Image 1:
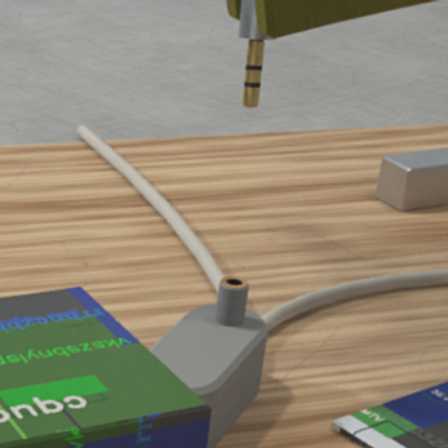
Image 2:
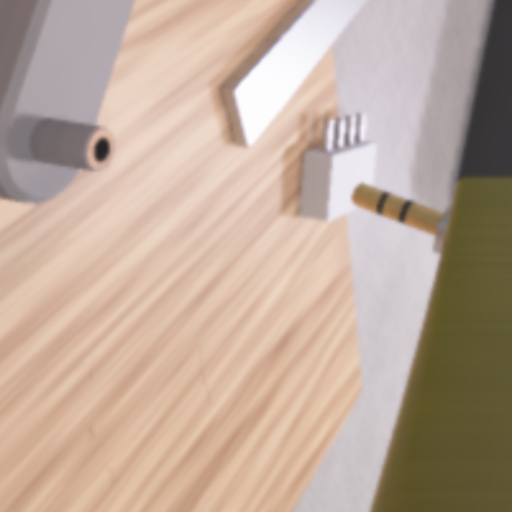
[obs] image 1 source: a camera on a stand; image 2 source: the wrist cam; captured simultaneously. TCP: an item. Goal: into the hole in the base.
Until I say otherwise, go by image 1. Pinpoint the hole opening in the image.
x=234, y=282
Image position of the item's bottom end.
x=250, y=107
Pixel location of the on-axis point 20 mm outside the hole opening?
x=245, y=199
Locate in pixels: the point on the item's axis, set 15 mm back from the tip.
x=257, y=33
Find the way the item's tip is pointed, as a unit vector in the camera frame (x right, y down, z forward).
[-0.05, 0.93, 0.37]
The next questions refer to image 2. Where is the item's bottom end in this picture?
x=354, y=192
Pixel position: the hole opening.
x=101, y=149
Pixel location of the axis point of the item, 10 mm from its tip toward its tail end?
x=418, y=216
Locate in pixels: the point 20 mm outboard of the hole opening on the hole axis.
x=220, y=169
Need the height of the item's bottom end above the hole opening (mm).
40.5 mm
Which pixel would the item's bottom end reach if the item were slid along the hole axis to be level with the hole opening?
x=108, y=151
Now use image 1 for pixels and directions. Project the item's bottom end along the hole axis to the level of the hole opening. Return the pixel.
x=227, y=280
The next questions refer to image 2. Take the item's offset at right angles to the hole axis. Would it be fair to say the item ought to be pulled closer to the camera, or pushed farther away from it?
pulled
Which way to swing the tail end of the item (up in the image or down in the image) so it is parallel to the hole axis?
up
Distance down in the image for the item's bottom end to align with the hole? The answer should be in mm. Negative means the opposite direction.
-0.2
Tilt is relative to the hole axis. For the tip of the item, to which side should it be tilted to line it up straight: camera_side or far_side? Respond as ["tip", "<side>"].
["tip", "far_side"]
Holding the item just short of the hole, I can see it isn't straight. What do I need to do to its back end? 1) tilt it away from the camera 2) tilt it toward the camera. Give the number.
2
